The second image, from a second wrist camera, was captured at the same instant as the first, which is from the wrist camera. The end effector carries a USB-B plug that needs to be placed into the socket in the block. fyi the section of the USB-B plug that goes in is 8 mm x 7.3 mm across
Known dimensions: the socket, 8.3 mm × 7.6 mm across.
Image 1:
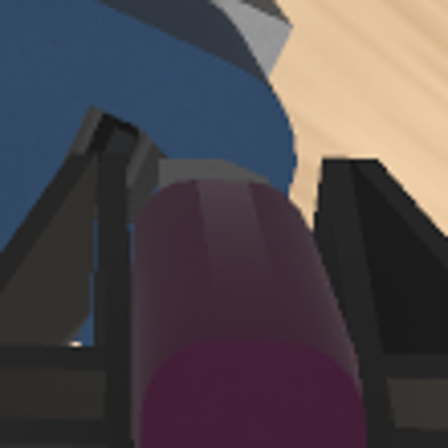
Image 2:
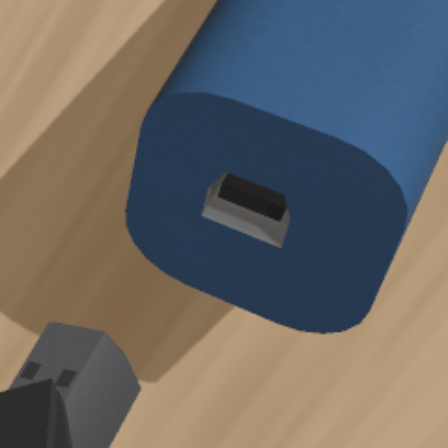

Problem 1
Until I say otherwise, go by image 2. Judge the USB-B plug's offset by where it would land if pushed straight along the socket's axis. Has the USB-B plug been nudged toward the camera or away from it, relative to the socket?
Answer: Toward it

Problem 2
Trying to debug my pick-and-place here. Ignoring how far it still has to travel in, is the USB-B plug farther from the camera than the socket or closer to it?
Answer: Closer

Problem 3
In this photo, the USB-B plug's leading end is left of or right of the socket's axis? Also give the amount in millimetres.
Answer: Left, 6 mm

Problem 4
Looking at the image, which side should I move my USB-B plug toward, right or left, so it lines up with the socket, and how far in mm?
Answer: Right, 6 mm

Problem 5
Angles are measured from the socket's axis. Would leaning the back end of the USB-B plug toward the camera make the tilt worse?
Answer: No

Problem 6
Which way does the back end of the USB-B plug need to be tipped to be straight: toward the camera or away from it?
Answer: The back end needs to be tipped toward the camera.

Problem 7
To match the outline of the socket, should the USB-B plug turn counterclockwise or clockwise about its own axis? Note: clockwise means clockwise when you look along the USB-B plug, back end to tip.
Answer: Clockwise

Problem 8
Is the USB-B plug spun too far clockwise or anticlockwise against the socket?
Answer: anticlockwise
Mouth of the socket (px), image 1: (111, 171)
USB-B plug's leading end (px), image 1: (212, 217)
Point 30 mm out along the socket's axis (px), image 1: (128, 283)
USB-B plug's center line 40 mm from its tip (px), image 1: (247, 416)
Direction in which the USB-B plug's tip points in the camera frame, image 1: [0.10, -0.03, 0.99]
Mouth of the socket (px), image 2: (247, 207)
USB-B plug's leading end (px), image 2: (90, 351)
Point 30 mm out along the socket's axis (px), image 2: (121, 438)
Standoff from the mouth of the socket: 26 mm
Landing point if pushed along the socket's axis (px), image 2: (201, 161)
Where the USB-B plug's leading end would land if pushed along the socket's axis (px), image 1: (184, 131)
